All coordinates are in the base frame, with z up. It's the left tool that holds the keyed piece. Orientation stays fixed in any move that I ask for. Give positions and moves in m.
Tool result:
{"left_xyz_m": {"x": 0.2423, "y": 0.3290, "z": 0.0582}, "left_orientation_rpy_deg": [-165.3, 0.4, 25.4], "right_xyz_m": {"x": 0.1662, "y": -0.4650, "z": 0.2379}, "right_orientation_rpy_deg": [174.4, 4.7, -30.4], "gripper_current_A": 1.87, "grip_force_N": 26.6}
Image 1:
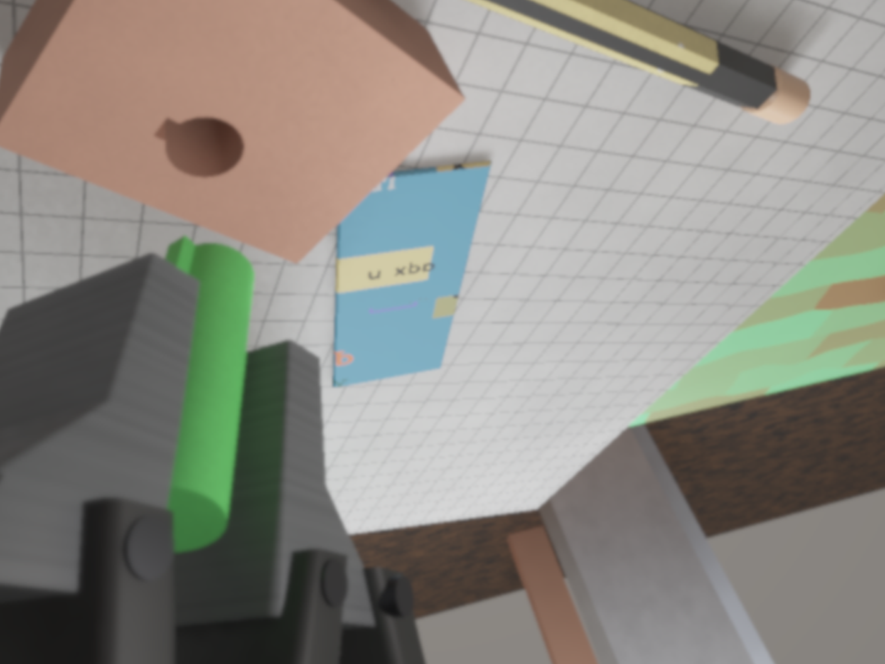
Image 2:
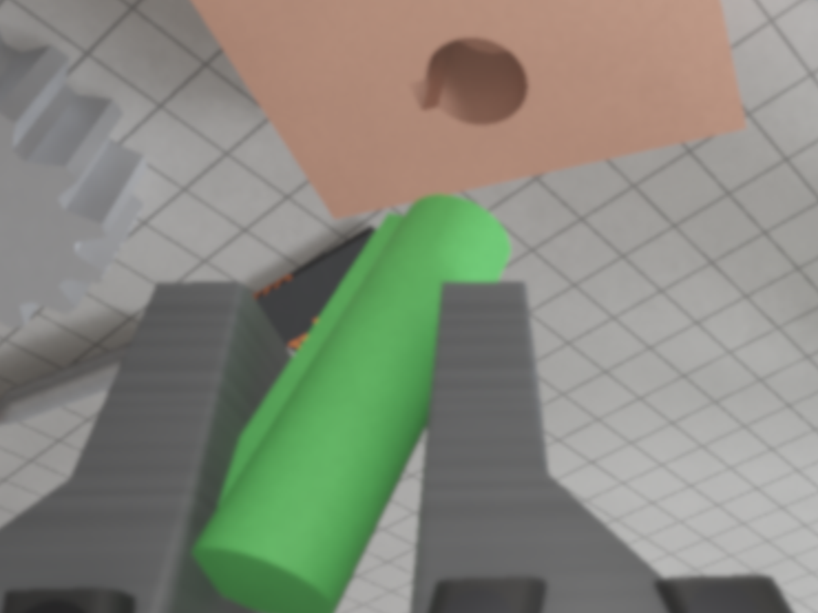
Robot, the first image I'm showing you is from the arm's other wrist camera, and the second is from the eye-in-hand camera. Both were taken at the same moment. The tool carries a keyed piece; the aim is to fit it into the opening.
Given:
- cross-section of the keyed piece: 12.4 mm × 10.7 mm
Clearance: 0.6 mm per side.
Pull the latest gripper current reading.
1.87 A

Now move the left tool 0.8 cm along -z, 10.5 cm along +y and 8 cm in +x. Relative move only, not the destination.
{"x": 0.0800, "y": 0.1050, "z": -0.0080}
